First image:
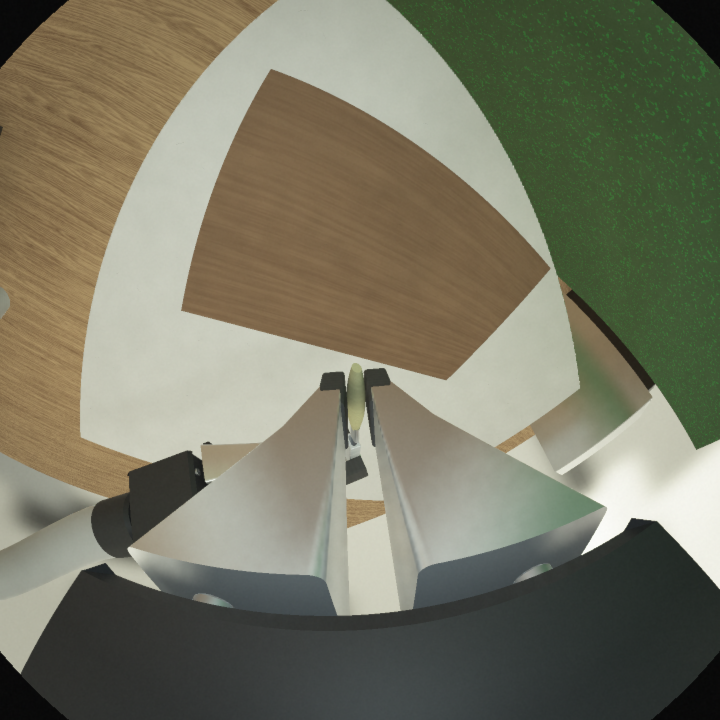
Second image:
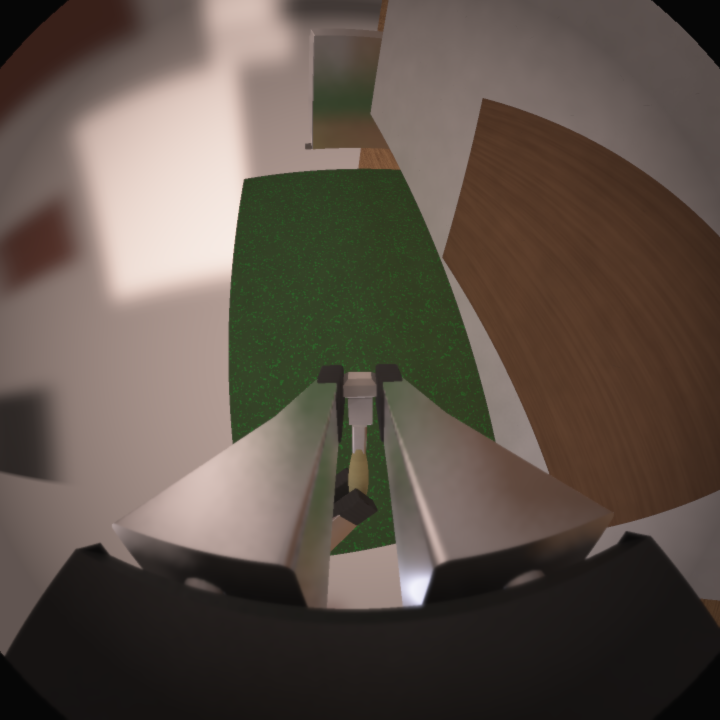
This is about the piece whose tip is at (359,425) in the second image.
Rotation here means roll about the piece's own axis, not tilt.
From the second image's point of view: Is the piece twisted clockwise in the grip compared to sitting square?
Yes
